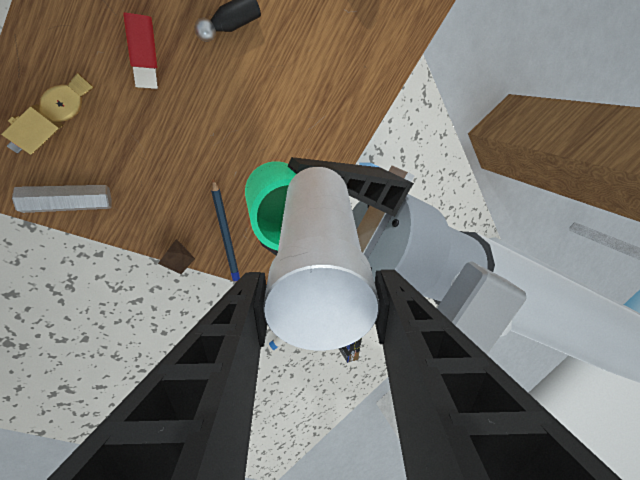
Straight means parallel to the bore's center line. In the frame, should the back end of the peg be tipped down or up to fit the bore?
up
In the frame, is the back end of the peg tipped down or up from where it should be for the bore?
down
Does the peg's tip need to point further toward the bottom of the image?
Yes
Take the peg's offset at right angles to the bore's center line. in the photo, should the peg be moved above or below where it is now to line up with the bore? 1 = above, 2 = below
2
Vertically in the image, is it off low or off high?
High
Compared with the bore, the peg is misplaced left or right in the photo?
Right
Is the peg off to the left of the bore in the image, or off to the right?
It's off to the right.
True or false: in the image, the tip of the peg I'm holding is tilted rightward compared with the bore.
True
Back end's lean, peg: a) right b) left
b
